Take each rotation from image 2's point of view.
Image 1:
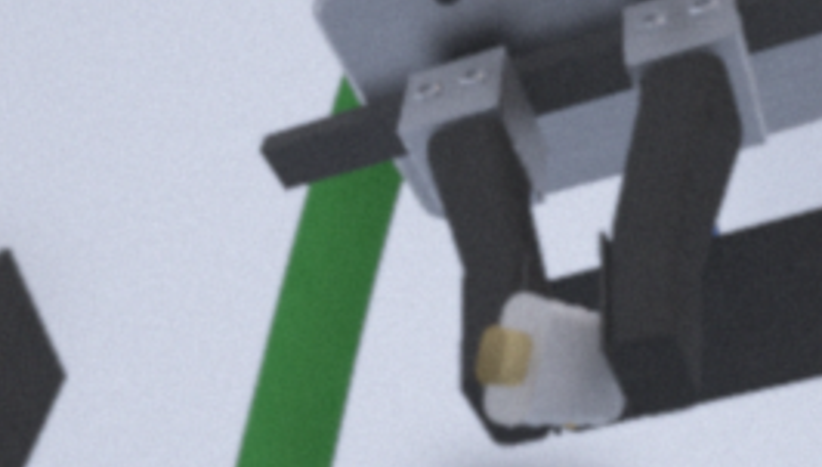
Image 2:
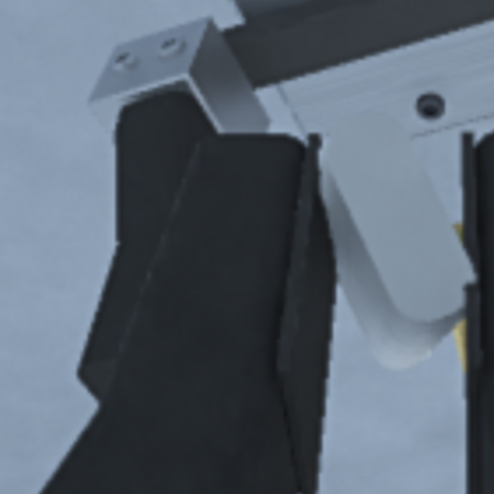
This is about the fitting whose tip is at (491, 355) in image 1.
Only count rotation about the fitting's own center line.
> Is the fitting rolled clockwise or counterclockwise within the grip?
Counterclockwise
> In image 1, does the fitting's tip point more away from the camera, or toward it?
Toward
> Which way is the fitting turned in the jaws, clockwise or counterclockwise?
Counterclockwise
